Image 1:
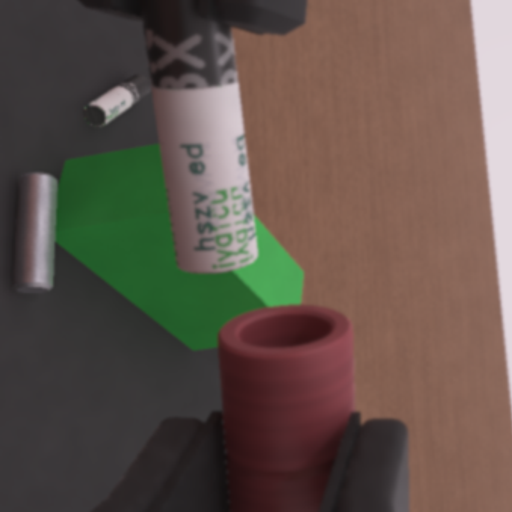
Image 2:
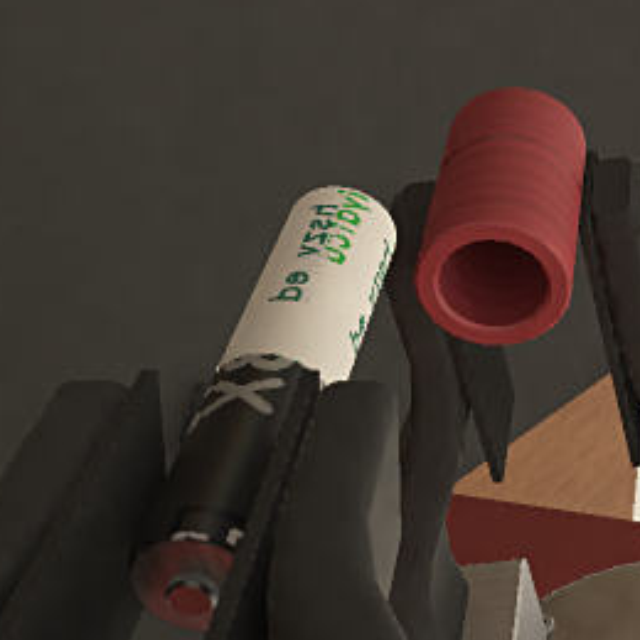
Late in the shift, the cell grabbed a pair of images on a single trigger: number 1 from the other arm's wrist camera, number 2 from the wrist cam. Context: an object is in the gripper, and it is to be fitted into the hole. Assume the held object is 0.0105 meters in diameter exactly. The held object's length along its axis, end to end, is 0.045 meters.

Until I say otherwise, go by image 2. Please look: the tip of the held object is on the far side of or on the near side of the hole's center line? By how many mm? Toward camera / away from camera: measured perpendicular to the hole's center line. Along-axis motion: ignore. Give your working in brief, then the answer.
Image 2: tip at (343, 228), hole at (492, 286)
Image 1: tip at (218, 261), hole at (286, 327)
Let g be the gap along the axis, d the offset away from image 2's camera, and s the offset to the right in image 2
s ≈ -15.8 mm
In image 2 it looks -3.4 mm out along the axis: 0.63 g + 0.78 d + 0.06 s = -3.4
In image 1 it looks 9.7 mm out along the axis: 0.92 g - 0.31 d - 0.24 s = 9.7
Solving: g = 4.2 mm, d = -6.5 mm
Answer: 6.5 mm to the near side
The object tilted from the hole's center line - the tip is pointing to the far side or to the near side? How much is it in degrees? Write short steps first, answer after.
If it were straight, the object would be seen about 38° from end-on
It's seen about 39° from end-on
Its tail end leans 39 - 38 = 1° to the far side, so its tip points to the near side
Answer: 1° to the near side
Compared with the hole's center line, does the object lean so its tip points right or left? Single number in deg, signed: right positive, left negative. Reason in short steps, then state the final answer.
Tip at (343, 228)
30 mm back along its center line: (252, 449)
If it were straight, that would be at (272, 448)
The difference has a component of 19.1 px left
At about 12.7 px/mm, that's 19.1 / 12.7 = 1.5 mm
Its tail end leans asin(1.5 / 30) = 3° that way, so its tip points right
Answer: 3
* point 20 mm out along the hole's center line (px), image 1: (278, 173)
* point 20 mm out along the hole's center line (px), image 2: (469, 421)
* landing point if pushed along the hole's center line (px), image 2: (351, 203)
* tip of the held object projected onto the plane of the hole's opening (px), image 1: (220, 290)
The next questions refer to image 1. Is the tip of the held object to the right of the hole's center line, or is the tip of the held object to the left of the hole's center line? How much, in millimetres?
7.9 mm left
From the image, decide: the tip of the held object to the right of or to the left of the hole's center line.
left
